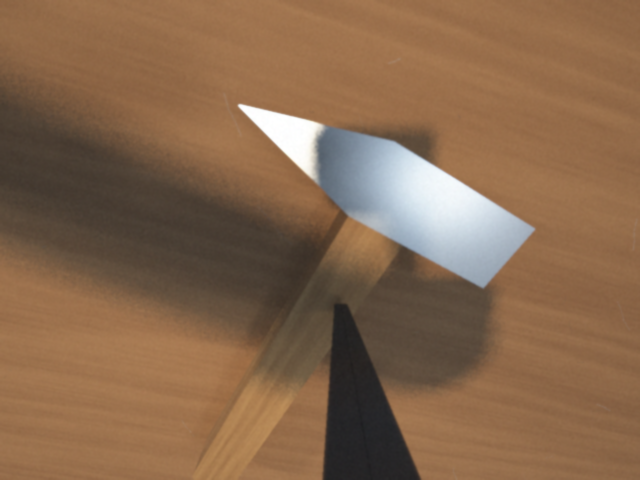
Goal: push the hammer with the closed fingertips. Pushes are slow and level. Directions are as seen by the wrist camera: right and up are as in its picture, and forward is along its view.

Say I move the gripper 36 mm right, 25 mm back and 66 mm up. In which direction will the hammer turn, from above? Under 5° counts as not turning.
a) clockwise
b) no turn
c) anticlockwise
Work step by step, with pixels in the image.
The push goes from (340, 308) to (438, 155).
In the image, it goes mostly up.
The center of mass is at (385, 220). Projected to the push's height, it's at (391, 227).
The push's line passes through the center of mass.
Pushing up, through the center of mass, slides it with almost no turn.
Answer: b

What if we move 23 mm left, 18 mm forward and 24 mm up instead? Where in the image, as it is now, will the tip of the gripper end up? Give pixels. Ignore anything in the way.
(296, 256)

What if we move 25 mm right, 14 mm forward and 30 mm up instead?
(385, 246)

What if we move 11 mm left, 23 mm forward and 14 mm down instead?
(317, 322)

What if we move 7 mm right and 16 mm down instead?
(354, 340)

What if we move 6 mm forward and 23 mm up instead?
(339, 260)
